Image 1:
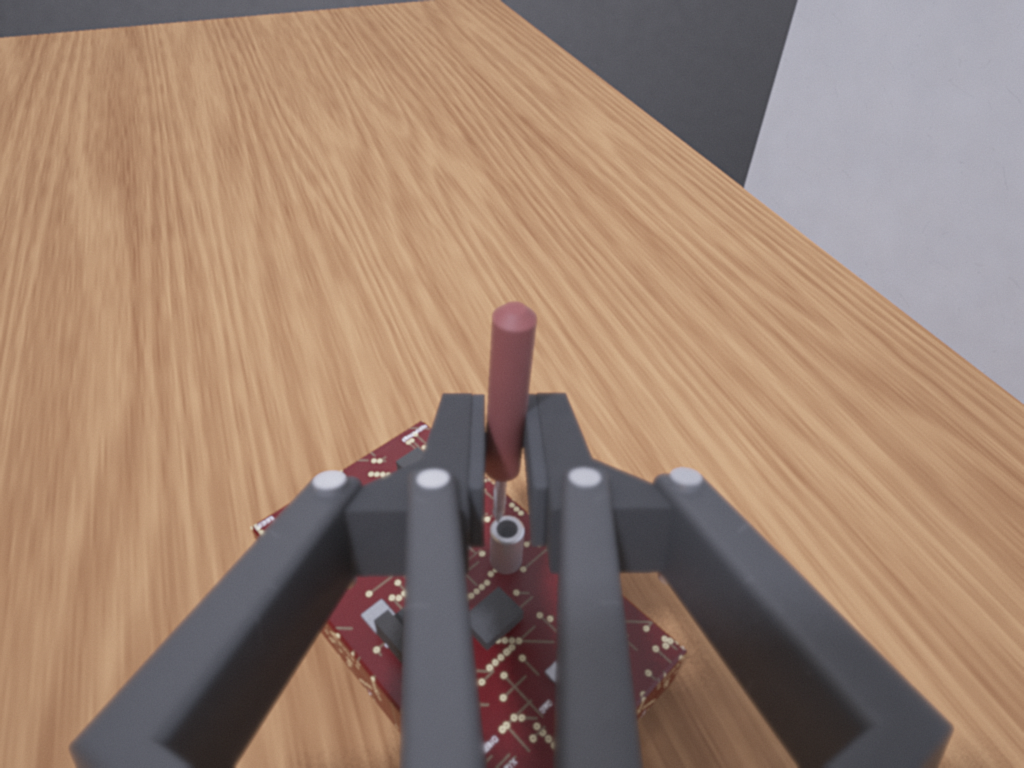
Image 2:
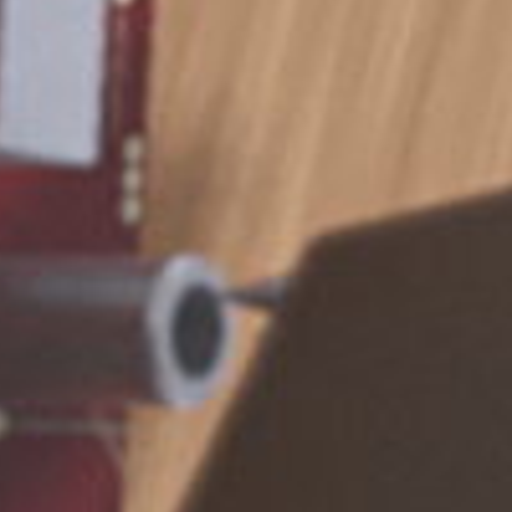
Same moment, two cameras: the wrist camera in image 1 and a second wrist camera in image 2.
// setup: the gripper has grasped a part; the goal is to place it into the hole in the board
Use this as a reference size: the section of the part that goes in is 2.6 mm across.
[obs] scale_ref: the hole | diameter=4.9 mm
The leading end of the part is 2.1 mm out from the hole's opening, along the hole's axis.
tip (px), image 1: (497, 522)
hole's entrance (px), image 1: (507, 528)
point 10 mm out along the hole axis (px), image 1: (508, 501)
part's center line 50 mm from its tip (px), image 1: (512, 347)
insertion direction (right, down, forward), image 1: [-0.03, 0.72, 0.70]
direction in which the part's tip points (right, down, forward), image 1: [-0.06, 0.73, 0.68]
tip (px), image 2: (219, 295)
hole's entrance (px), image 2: (197, 331)
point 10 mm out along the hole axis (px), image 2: (371, 332)
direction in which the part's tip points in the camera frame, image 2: [-0.93, 0.06, 0.37]
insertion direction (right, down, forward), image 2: [-0.91, 0.07, 0.41]
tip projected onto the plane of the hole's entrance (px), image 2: (183, 295)
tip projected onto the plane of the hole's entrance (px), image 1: (497, 527)
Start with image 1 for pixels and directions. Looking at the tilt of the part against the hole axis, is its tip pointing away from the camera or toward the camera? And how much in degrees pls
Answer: toward, 1 degree
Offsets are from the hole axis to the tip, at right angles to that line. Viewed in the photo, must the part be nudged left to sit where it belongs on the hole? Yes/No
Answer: No
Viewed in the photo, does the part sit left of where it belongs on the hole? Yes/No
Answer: Yes
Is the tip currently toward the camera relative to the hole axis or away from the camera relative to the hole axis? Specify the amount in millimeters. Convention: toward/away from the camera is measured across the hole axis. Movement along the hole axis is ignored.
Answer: 0 mm
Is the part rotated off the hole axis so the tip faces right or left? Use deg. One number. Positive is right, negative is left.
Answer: -2
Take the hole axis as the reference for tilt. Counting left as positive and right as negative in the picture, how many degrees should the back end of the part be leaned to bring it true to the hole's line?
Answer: 2°
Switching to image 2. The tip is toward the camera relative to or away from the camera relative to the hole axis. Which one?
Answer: toward
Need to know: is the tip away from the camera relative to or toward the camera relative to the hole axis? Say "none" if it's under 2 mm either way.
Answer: none
